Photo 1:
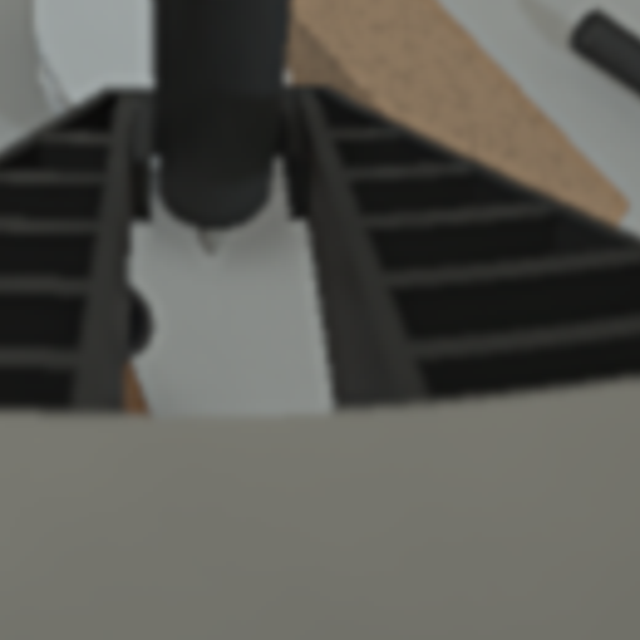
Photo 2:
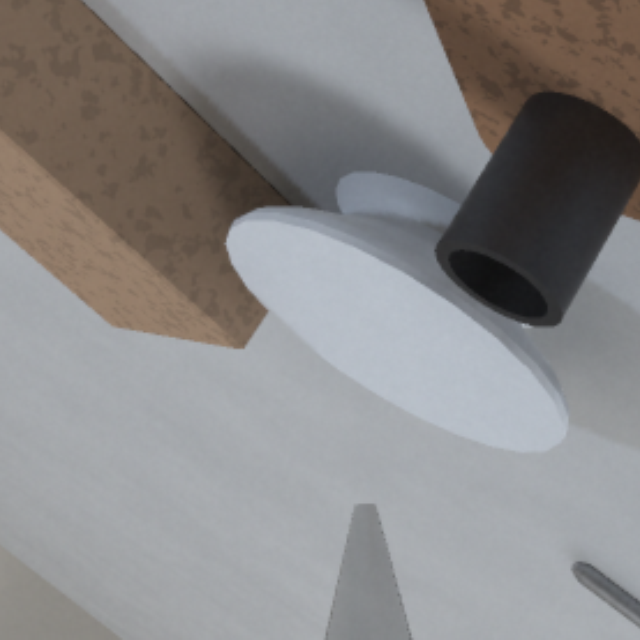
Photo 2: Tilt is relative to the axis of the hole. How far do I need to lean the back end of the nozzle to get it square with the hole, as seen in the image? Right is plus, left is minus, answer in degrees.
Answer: -31°

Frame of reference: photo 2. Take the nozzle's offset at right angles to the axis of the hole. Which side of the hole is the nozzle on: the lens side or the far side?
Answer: the lens side

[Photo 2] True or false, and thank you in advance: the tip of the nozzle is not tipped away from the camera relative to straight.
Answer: False
